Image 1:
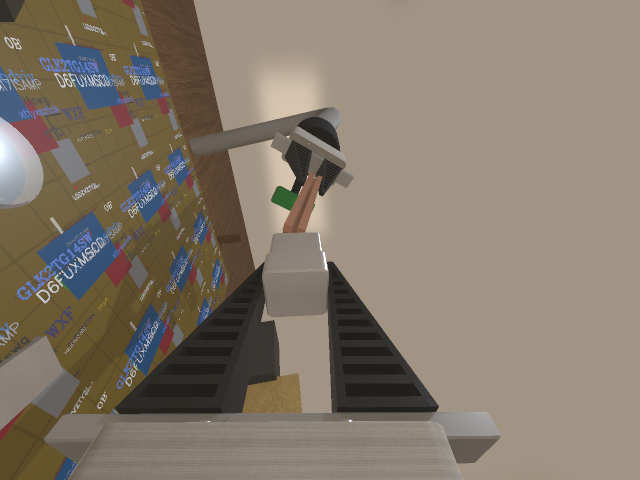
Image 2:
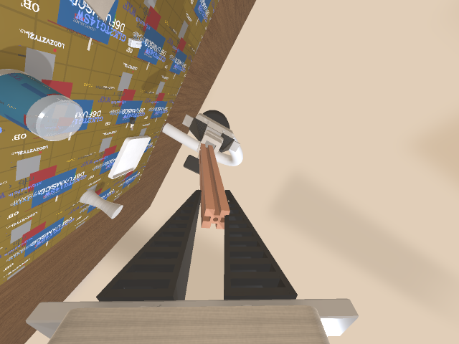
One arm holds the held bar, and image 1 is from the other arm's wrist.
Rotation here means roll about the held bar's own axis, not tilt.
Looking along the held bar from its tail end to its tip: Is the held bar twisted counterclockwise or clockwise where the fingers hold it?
clockwise
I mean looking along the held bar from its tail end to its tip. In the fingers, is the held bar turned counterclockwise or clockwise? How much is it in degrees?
13° clockwise
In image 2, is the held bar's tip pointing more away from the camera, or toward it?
away
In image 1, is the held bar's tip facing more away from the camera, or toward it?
toward
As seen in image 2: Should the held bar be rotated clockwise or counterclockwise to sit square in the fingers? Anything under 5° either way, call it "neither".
counterclockwise
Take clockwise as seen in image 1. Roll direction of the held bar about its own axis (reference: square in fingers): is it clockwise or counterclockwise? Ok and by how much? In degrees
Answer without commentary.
13° counterclockwise
